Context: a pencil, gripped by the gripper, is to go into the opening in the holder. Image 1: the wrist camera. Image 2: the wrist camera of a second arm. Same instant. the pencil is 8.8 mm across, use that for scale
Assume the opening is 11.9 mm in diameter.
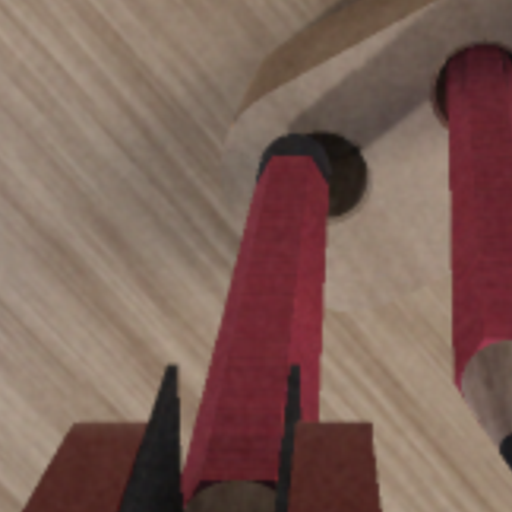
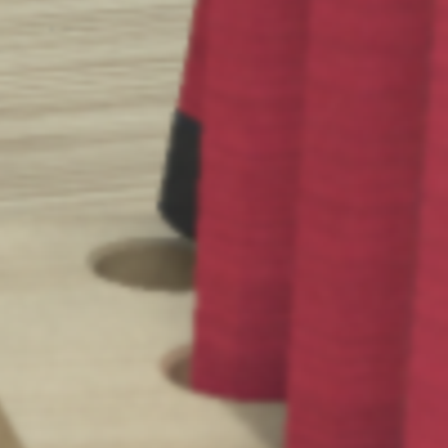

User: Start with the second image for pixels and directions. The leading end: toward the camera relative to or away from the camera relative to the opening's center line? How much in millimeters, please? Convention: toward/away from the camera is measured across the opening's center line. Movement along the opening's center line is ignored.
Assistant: 2 mm away
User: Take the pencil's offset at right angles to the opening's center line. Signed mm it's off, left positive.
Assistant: -3 mm
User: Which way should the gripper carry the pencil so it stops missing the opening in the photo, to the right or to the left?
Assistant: It should carry it to the left.
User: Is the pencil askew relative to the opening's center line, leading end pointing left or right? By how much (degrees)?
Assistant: 6.3 deg left
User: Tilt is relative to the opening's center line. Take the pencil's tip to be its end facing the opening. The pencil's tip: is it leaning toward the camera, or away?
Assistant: away
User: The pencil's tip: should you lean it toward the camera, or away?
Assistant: toward
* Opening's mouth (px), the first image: (321, 177)
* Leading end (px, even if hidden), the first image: (294, 166)
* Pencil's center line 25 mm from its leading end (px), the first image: (286, 221)
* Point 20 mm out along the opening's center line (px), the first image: (307, 242)
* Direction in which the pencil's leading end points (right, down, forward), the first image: [0.00, -0.25, 0.97]
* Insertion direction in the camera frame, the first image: [0.07, -0.37, 0.93]
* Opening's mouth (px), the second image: (167, 263)
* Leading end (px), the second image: (208, 226)
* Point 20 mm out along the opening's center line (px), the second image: (178, 25)
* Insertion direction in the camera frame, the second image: [-0.03, 0.95, 0.32]
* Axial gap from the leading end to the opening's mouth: 3 mm
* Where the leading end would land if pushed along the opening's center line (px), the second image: (207, 255)
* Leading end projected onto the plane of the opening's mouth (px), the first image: (296, 158)
